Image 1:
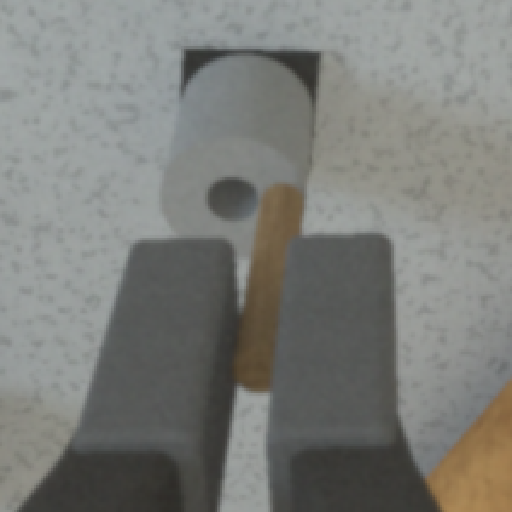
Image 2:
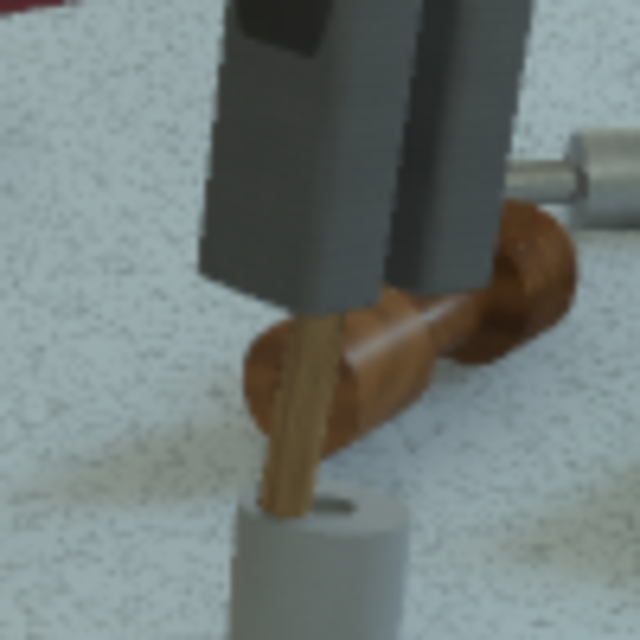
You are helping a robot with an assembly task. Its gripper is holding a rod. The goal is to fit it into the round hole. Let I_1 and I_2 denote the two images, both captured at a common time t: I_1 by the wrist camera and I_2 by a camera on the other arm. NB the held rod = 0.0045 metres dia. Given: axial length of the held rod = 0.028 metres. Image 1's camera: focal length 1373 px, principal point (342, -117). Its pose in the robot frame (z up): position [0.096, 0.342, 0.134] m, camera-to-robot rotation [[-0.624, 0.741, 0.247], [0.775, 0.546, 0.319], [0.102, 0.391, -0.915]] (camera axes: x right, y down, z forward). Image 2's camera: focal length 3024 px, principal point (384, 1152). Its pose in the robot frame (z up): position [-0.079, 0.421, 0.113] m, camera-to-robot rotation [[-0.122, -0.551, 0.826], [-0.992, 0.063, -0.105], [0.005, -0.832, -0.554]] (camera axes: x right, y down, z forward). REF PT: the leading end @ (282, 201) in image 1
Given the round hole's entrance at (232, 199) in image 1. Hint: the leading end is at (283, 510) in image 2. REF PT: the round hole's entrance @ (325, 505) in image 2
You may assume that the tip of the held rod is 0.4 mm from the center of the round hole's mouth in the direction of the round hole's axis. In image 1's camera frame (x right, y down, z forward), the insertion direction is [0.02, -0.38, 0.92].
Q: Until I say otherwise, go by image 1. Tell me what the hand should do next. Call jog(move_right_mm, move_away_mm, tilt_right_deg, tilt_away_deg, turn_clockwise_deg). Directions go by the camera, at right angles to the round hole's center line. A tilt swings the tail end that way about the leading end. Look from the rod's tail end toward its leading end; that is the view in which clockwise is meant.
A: jog(-5.1, 0.8, 1, 7, 0)
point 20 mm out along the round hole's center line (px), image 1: (210, 334)
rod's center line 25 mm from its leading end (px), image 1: (261, 348)
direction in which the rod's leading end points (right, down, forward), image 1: [0.03, -0.27, 0.96]
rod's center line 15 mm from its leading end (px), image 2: (314, 336)
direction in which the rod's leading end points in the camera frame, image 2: [-0.19, 0.82, 0.54]
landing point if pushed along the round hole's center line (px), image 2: (282, 514)
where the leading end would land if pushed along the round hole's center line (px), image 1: (283, 199)
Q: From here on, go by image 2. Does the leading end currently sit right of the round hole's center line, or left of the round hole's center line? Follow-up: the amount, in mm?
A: left, 3 mm
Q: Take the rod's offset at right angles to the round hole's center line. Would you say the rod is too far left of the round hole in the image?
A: Yes
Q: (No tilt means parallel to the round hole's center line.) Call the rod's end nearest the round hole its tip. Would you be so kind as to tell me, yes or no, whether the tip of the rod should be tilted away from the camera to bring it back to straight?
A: No
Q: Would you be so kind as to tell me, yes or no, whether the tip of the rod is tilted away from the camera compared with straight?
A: Yes
